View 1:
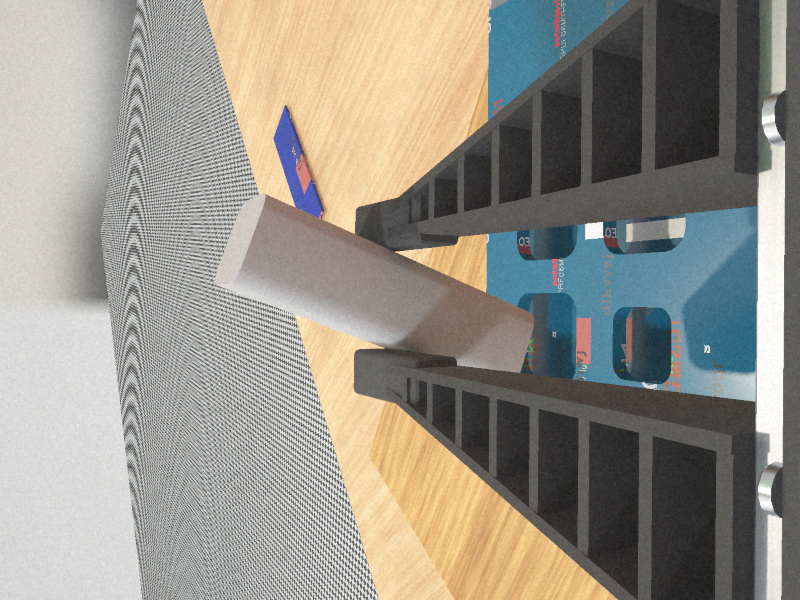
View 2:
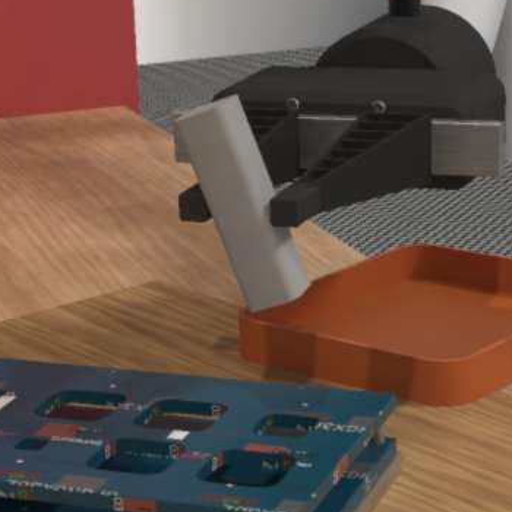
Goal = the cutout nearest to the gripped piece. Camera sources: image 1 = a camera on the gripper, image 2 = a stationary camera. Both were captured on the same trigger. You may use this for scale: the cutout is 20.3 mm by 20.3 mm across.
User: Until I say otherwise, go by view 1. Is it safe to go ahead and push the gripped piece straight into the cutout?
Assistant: No. Swing the gripped piece's back end 20 degrees toward the bottom of the picture, pivoting on its tip. Move the gripped piece 0.9 mm toward the viewer. Then guide it straight in.
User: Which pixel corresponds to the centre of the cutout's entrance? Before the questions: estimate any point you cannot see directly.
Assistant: [640, 344]
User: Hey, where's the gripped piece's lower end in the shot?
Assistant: [502, 348]
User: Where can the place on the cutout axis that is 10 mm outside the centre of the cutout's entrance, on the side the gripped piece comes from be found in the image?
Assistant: [614, 345]
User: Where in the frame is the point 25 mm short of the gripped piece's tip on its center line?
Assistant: [417, 313]
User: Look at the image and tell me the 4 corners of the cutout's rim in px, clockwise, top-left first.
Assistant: [612, 306], [671, 307], [671, 386], [612, 378]
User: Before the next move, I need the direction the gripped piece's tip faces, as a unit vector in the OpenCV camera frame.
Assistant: [0.83, 0.34, 0.44]
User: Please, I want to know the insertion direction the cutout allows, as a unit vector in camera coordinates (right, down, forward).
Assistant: [0.87, 0.01, 0.50]
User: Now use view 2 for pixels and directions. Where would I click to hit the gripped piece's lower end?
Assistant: [280, 297]
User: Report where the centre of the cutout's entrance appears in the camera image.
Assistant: [285, 425]
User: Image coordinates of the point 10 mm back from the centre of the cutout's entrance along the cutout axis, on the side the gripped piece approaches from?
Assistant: [284, 398]
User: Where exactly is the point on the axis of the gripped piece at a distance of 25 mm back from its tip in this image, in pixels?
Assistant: [253, 229]
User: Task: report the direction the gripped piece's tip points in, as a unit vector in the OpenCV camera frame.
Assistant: [0.36, 0.91, 0.20]
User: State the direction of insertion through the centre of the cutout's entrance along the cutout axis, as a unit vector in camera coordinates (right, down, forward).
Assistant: [0.04, 0.95, 0.30]
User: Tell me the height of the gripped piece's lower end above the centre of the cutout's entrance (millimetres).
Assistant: 46.2 mm
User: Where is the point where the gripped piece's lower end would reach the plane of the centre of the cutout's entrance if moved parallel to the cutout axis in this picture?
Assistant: [284, 426]
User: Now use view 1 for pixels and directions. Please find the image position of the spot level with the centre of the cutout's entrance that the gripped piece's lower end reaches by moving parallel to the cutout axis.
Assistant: [638, 344]
